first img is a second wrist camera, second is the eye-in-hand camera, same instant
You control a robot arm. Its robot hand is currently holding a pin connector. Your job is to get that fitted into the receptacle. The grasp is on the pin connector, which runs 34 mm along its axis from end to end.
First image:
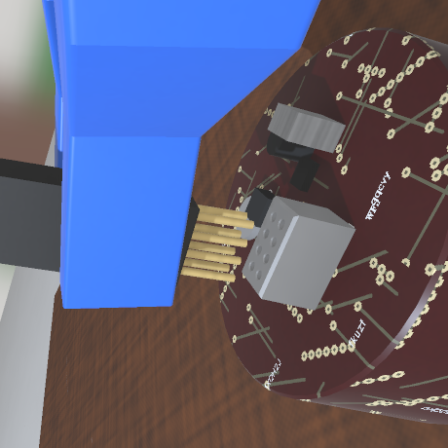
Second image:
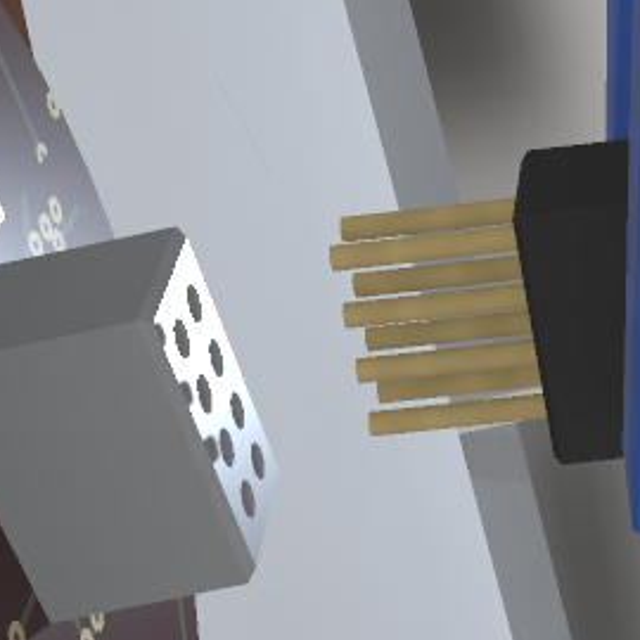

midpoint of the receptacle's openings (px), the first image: [265, 245]
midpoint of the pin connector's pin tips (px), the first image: [239, 247]
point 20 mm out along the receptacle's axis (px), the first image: [124, 213]
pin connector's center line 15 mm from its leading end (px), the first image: [124, 229]
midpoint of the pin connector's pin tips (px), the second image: [357, 327]
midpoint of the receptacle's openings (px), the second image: [221, 402]
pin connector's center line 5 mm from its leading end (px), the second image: [479, 314]
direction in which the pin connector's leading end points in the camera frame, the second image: [-0.99, 0.11, 0.04]
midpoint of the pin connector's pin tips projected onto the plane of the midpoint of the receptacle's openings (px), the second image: [233, 353]
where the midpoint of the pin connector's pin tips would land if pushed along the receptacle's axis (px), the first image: [276, 255]

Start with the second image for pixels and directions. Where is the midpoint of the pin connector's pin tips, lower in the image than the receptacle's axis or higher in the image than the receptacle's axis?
higher

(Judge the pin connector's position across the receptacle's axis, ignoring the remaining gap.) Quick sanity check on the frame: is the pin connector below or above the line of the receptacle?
Above

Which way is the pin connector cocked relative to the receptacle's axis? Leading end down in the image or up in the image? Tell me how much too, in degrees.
up, 5 degrees

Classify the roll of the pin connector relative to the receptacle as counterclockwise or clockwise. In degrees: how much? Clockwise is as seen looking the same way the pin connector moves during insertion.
clockwise, 3 degrees

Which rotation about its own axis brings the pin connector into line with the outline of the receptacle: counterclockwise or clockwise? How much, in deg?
counterclockwise, 3 degrees

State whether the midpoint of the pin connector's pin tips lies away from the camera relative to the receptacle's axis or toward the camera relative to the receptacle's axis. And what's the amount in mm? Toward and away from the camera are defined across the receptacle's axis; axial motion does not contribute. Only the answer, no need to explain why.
away, 2.8 mm

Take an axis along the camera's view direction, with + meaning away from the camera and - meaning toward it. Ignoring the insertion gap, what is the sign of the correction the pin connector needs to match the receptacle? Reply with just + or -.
-

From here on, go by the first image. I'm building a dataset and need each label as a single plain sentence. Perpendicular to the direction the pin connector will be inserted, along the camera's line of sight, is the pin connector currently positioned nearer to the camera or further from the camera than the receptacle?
It is positioned nearer to the camera.

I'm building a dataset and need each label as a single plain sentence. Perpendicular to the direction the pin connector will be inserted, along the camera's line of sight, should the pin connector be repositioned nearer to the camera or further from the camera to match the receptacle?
It should be repositioned further from the camera.
